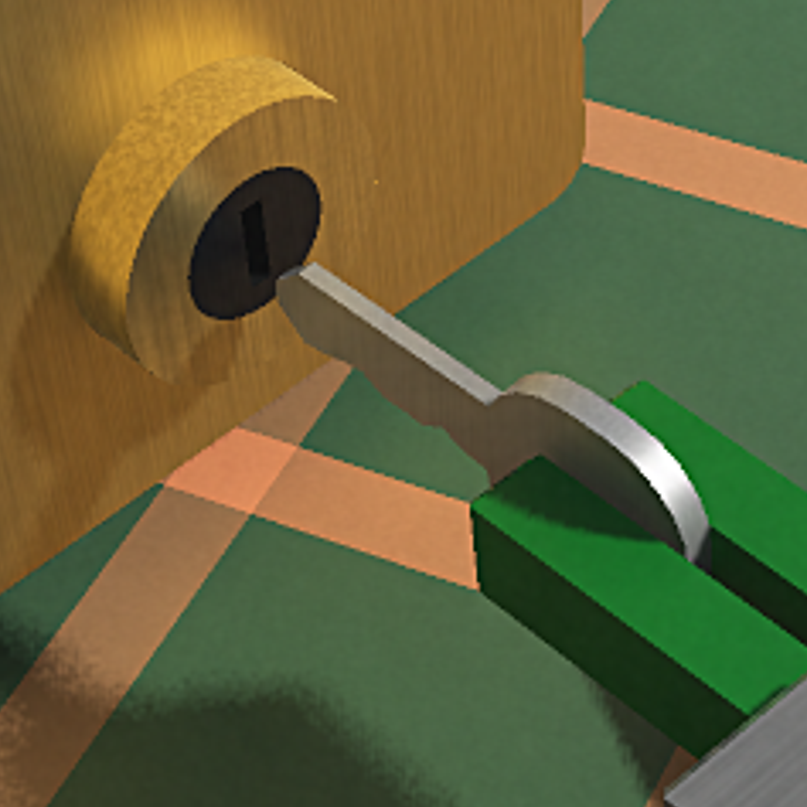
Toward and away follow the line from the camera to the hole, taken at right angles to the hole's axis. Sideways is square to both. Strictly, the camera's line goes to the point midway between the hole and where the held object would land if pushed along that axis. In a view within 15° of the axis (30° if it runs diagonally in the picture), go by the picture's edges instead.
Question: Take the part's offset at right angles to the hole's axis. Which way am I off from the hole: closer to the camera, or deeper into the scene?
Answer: Deeper into the scene.
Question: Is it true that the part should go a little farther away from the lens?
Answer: No
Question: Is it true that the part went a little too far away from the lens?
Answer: Yes
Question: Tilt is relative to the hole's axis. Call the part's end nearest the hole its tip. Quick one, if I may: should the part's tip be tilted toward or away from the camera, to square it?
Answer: Away
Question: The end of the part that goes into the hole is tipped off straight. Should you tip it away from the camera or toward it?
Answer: away
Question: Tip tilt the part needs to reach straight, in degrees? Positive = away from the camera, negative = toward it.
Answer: +3°
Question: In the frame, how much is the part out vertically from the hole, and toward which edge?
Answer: 1.4 mm, toward the bottom edge
